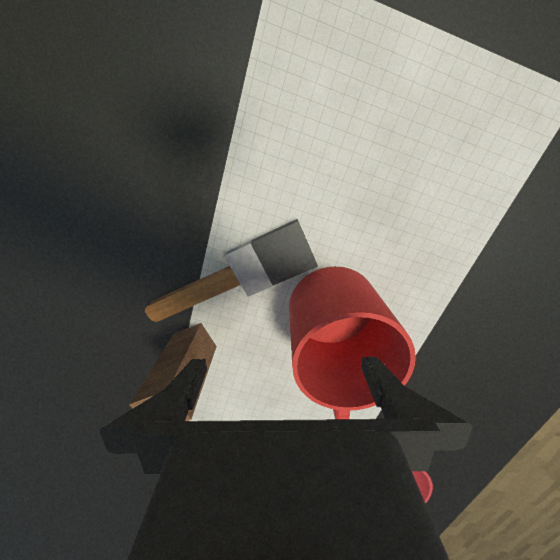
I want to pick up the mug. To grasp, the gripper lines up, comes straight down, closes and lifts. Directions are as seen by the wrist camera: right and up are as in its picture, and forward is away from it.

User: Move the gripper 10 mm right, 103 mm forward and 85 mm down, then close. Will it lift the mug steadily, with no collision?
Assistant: No.
